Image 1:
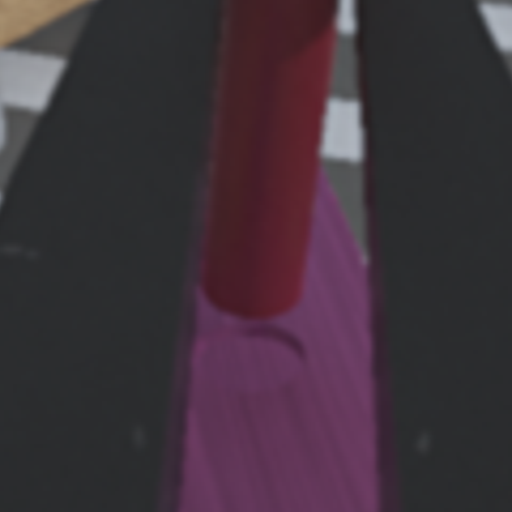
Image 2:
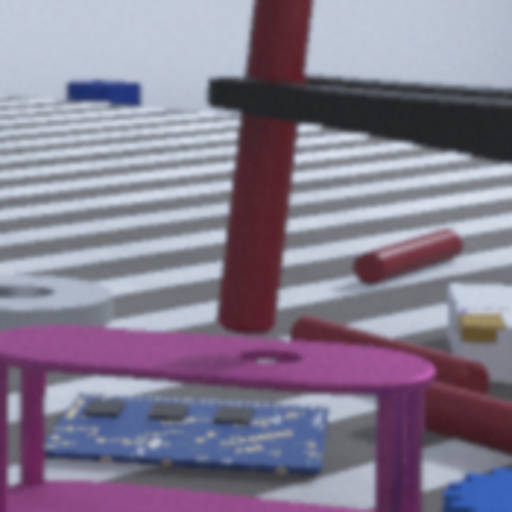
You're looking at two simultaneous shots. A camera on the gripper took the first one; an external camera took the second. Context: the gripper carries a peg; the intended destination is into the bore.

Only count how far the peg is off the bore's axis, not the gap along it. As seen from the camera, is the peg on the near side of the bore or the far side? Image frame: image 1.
far
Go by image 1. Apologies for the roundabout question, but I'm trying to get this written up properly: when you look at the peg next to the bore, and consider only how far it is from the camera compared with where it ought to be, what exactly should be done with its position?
Move it closer to the camera
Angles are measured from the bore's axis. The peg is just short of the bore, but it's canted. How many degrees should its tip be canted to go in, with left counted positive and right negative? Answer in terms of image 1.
-4°
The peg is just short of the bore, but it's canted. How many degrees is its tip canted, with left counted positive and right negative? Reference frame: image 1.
+4°
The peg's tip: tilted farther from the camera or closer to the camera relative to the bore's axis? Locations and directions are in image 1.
farther
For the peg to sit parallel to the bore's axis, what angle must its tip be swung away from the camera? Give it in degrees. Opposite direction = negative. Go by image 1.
-5
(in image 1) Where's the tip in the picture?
(250, 295)
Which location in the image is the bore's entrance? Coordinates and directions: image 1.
(248, 355)
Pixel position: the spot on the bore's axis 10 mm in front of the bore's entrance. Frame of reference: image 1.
(249, 278)
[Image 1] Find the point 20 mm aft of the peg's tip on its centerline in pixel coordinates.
(267, 141)
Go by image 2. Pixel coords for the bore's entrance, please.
(271, 356)
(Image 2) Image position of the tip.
(244, 331)
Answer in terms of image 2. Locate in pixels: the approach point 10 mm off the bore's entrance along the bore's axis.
(271, 300)
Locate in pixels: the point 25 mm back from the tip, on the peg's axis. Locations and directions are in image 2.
(260, 191)
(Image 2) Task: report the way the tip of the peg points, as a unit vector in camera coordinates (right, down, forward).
[-0.11, 0.99, 0.05]
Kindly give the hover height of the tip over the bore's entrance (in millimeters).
3.9
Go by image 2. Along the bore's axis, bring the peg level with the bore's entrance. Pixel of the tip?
(244, 353)
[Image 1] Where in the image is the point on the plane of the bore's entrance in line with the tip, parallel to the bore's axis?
(250, 324)
